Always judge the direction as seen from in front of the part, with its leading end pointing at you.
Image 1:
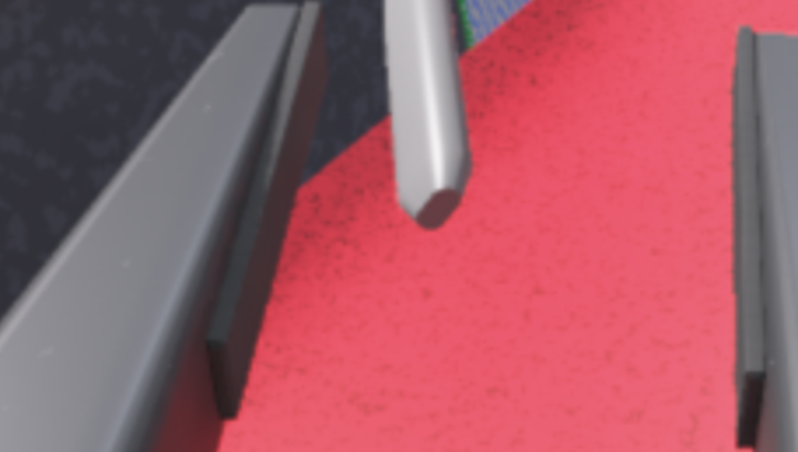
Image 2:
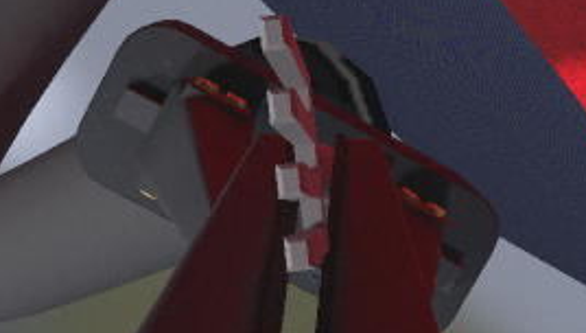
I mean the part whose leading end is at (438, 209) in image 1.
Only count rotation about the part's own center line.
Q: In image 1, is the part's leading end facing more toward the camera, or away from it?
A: Toward

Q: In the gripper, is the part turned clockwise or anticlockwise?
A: Clockwise
